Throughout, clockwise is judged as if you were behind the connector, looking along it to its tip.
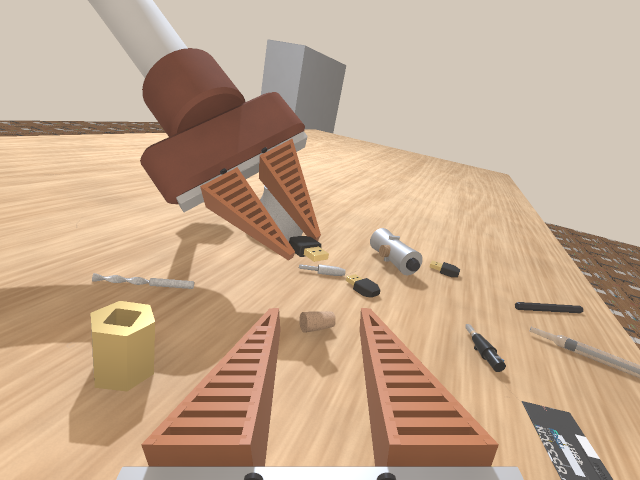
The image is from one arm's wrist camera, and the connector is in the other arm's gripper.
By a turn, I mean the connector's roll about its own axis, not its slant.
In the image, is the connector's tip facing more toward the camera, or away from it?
Toward
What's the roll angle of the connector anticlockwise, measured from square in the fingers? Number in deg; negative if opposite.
28
